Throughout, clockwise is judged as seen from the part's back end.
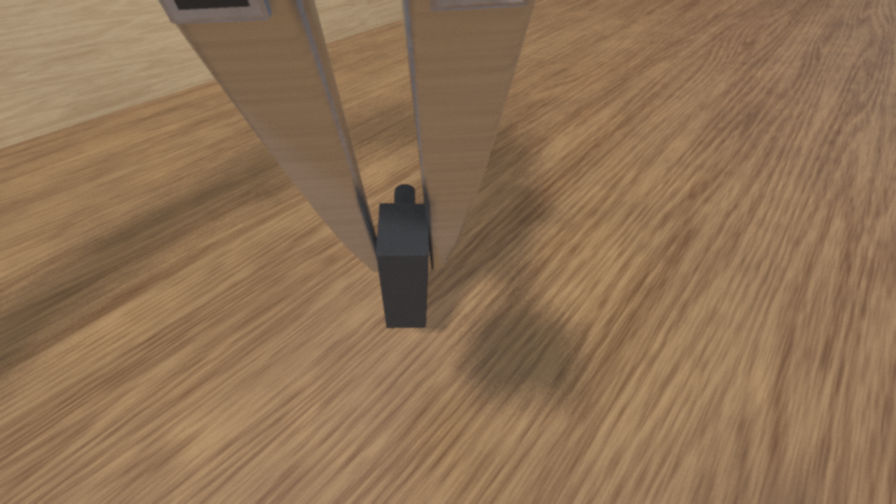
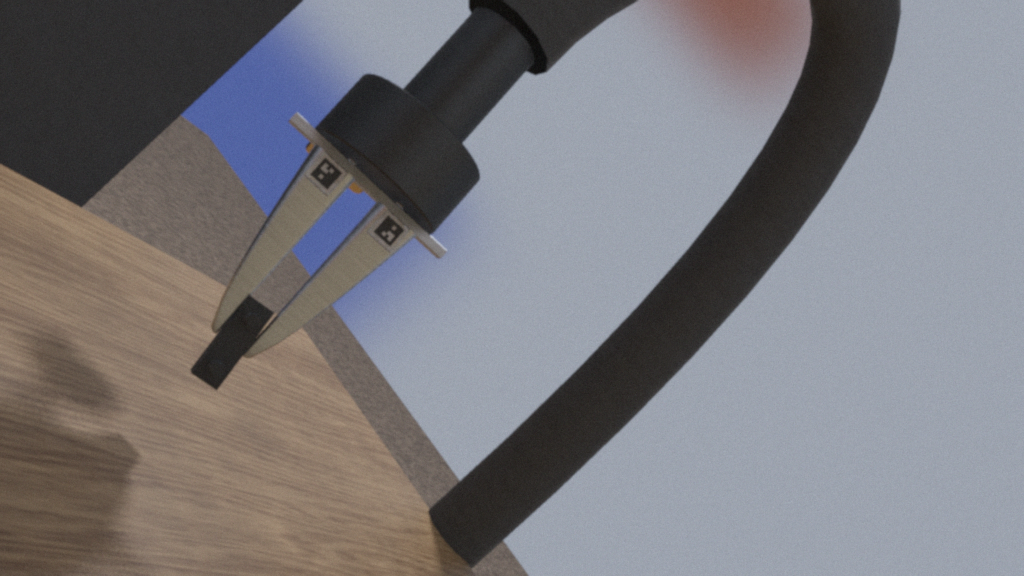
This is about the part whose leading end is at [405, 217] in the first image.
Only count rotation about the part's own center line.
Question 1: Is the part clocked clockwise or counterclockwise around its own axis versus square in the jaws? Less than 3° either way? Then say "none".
Clockwise
